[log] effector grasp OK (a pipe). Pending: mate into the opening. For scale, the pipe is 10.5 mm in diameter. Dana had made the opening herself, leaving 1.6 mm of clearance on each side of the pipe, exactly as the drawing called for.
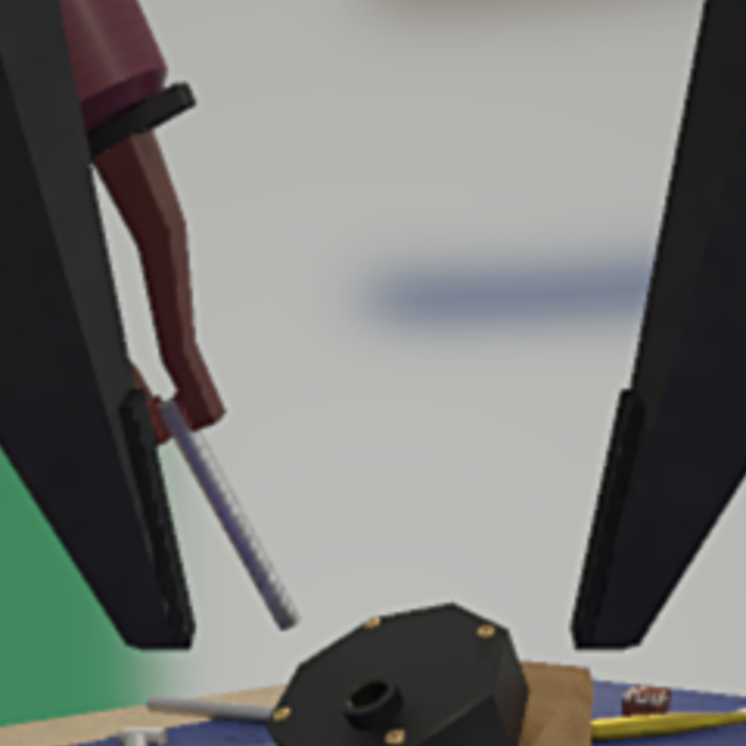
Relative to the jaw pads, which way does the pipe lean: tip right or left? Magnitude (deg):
0°

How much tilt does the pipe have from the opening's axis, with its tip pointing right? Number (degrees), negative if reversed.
1

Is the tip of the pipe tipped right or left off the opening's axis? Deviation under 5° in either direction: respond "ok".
ok

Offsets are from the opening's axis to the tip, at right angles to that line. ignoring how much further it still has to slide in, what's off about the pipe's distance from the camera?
it's too far

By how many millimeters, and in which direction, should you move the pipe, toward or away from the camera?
77.4 mm toward the camera
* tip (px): (289, 623)
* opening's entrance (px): (367, 693)
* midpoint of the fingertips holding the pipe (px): (185, 432)
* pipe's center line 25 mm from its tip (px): (262, 572)
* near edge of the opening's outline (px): (372, 702)
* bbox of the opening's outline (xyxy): [348, 680, 386, 706]
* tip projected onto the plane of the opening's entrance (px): (290, 623)
